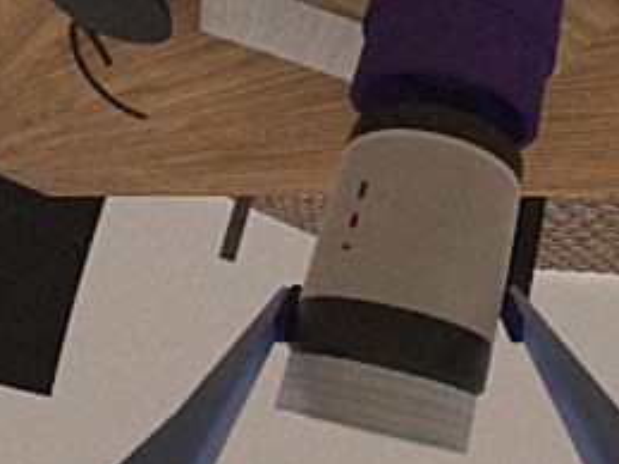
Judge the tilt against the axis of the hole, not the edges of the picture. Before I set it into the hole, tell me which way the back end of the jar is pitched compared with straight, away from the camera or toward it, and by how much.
Toward the camera by 8.4°
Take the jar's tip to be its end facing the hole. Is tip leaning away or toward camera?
away
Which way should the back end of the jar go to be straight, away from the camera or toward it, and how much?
Away from the camera, 8.4 degrees.
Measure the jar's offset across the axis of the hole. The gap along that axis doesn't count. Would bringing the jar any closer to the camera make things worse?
Yes
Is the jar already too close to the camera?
Yes
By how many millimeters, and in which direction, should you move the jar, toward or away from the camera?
7 mm away from the camera
